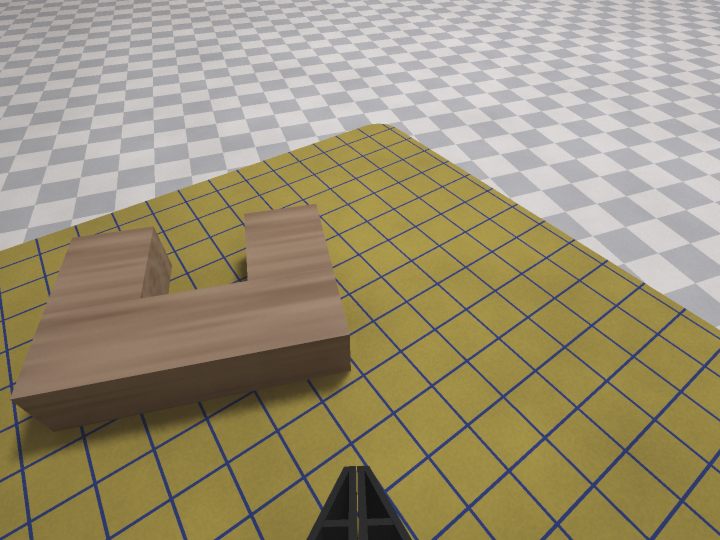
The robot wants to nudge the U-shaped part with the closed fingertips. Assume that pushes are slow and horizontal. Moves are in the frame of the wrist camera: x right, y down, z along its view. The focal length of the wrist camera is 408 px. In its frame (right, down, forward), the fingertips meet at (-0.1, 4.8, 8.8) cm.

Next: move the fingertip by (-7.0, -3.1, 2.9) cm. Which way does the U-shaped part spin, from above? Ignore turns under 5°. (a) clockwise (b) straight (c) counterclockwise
a

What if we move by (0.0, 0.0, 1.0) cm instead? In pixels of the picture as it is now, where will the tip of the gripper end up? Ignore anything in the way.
(357, 471)

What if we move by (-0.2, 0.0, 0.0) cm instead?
(349, 493)

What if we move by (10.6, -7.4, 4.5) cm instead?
(683, 191)
